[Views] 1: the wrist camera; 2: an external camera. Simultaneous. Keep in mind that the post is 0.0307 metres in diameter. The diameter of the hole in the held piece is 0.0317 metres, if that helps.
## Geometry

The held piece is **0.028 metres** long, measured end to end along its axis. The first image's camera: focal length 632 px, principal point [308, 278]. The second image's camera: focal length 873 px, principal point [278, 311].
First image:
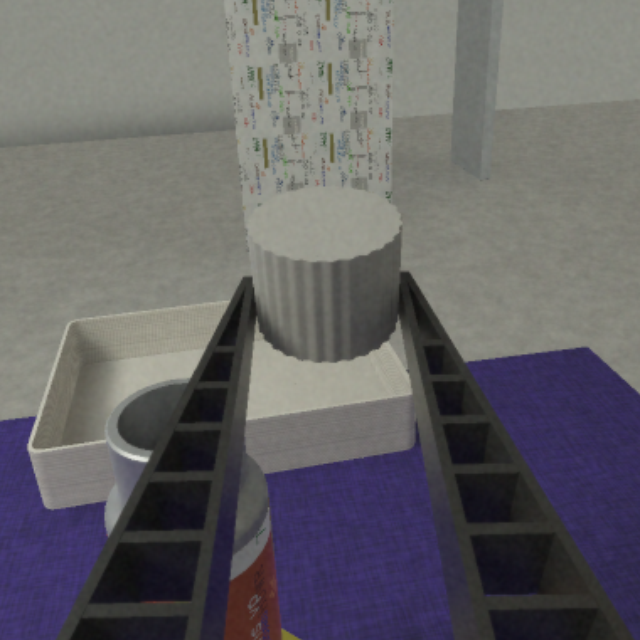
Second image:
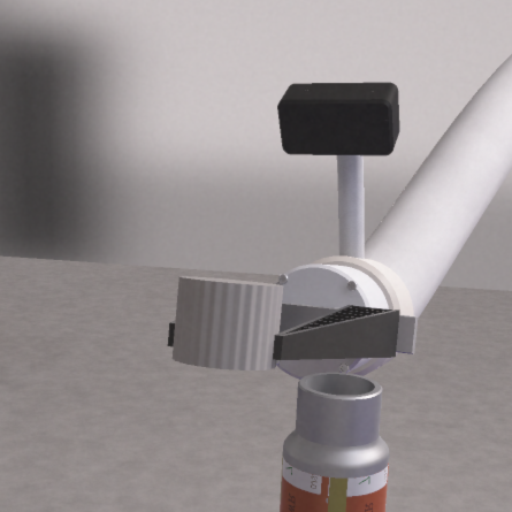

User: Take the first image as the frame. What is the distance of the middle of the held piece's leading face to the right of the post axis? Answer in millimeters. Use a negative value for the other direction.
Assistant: 38.8

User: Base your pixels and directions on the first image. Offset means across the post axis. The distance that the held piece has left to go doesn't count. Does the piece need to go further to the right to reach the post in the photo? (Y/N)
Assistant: N

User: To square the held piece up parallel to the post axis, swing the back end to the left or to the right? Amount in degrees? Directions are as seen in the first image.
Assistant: Right, 1°

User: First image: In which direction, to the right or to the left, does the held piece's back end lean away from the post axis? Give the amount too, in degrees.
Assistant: Left, 1°

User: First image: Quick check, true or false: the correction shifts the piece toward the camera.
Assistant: True

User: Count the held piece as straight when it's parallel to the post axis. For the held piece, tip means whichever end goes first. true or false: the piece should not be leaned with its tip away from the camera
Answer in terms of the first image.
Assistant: true
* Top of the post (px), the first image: [173, 414]
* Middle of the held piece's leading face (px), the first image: [327, 316]
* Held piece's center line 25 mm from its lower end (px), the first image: [324, 231]
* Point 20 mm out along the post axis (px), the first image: [161, 338]
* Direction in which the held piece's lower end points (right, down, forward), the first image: [0.04, 0.82, 0.56]
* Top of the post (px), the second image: [340, 384]
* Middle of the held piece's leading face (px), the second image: [224, 362]
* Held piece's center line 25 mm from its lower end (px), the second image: [230, 290]
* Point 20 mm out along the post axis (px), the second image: [343, 330]
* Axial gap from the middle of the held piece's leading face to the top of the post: 10.5 mm
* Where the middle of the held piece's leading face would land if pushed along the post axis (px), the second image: [223, 391]
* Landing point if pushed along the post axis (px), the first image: [328, 351]
